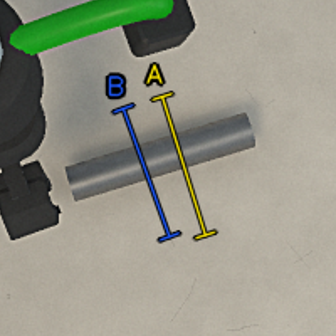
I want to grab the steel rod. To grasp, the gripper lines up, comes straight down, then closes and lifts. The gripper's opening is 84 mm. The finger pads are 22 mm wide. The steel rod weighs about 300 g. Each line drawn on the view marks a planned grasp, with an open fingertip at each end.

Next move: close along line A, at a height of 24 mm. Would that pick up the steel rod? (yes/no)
no
